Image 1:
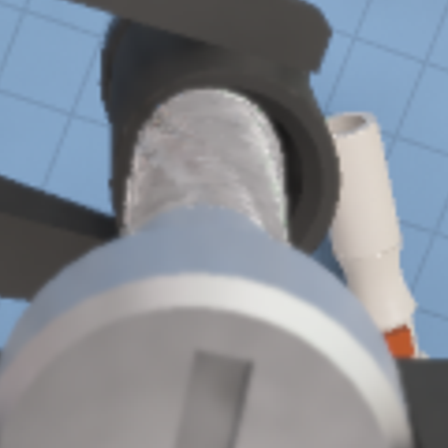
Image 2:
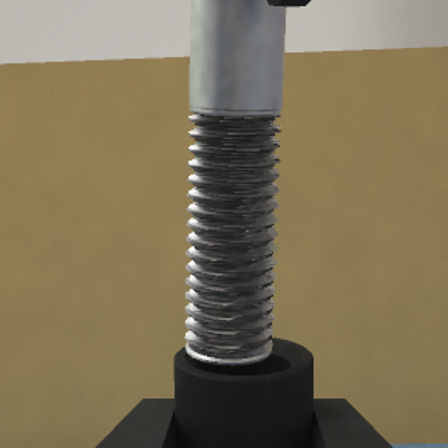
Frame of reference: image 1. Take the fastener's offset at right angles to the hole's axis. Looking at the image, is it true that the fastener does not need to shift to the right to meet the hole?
No

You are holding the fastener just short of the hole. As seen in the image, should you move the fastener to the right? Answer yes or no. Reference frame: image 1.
Yes

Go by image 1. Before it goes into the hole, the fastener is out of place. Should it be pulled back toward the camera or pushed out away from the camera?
Pushed out

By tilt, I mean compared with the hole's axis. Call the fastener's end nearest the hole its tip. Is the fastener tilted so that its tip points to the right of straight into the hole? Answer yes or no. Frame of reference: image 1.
yes

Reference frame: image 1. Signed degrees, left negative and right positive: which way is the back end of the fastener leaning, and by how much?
-3°
